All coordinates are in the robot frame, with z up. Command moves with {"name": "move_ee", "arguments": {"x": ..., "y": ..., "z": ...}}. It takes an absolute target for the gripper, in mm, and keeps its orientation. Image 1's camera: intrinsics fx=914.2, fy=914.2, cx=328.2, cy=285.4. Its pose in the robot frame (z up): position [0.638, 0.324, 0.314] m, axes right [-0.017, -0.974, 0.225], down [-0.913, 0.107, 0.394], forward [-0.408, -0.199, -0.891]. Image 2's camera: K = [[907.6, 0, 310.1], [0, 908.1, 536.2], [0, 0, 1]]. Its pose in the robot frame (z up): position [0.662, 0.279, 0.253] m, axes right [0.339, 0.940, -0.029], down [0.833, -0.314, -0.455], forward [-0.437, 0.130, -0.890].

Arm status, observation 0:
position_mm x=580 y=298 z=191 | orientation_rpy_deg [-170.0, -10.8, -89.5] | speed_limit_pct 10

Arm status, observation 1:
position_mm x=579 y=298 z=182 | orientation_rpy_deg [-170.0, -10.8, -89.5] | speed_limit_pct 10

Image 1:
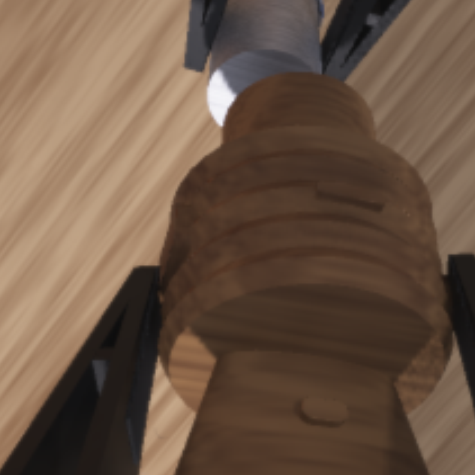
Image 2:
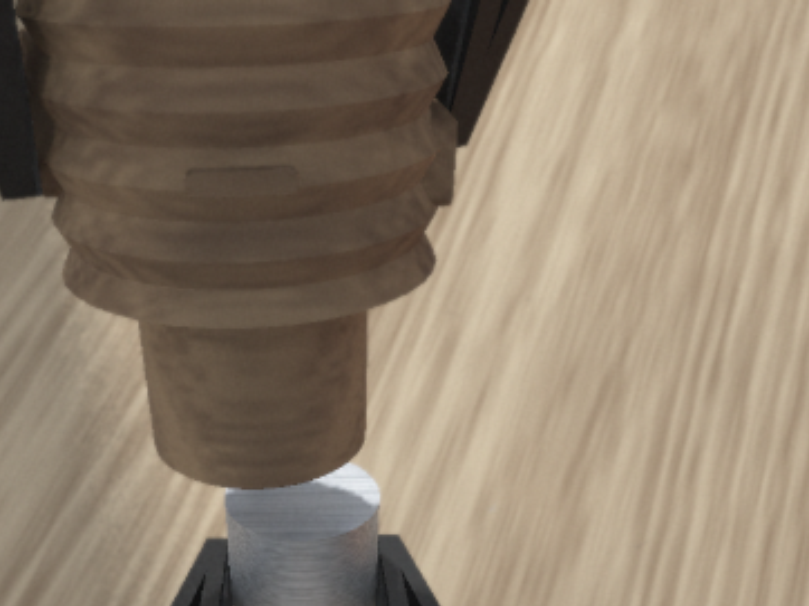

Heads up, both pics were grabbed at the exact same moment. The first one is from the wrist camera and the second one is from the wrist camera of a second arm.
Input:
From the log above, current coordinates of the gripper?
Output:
x=579 y=298 z=182

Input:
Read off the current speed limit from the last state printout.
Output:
10%

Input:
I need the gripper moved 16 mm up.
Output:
{"name": "move_ee", "arguments": {"x": 579, "y": 298, "z": 198}}
